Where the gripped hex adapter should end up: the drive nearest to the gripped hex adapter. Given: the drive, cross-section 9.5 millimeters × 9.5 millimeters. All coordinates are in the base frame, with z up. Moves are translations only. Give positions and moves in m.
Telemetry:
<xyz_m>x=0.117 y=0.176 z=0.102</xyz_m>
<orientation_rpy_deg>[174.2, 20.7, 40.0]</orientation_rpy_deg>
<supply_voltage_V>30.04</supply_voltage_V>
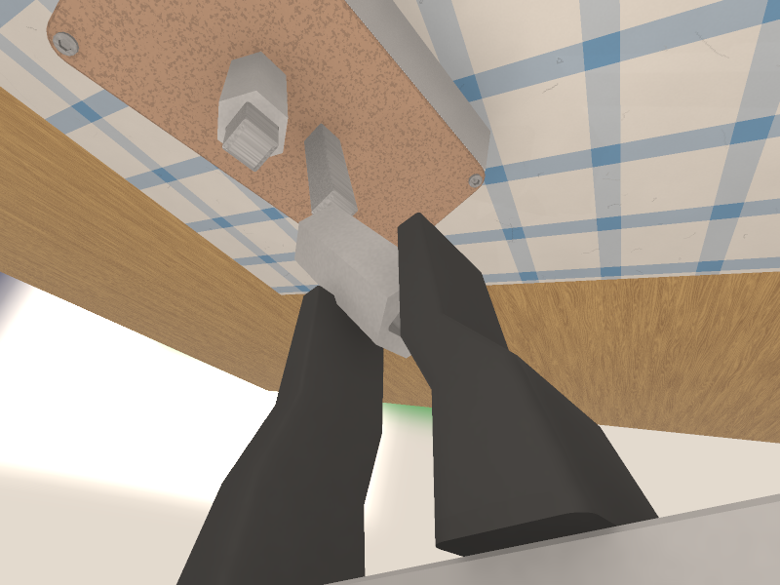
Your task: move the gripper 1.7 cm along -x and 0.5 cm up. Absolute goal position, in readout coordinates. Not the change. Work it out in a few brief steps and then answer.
Now at x=0.117 y=0.176 z=0.102
Move by x=-0.017 y=0.000 z=0.005
x: 0.117 - 0.017 = 0.100
y: 0.176 + 0.000 = 0.176
z: 0.102 + 0.005 = 0.107
So: x=0.100 y=0.176 z=0.107
